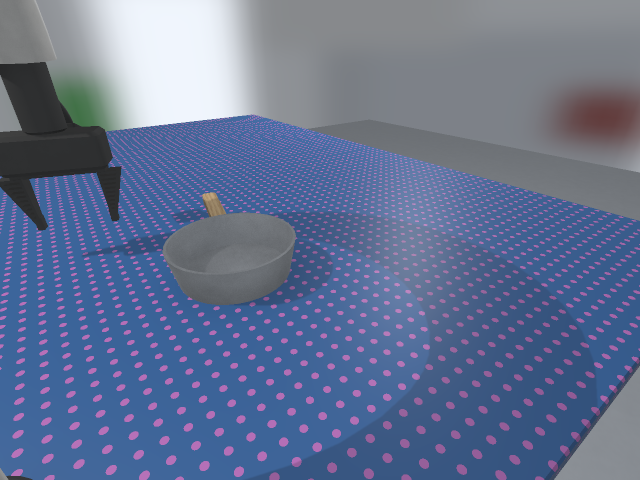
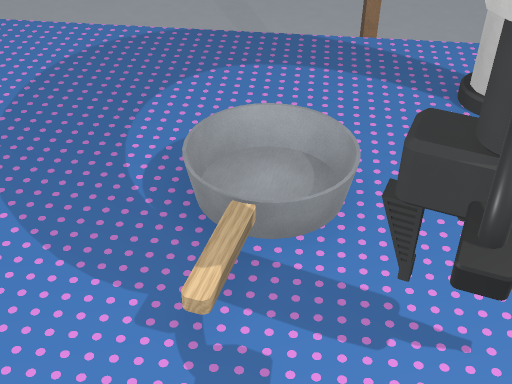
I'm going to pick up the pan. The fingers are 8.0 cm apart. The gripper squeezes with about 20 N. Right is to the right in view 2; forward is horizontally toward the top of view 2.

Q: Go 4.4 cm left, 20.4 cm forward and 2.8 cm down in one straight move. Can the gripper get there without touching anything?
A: No.
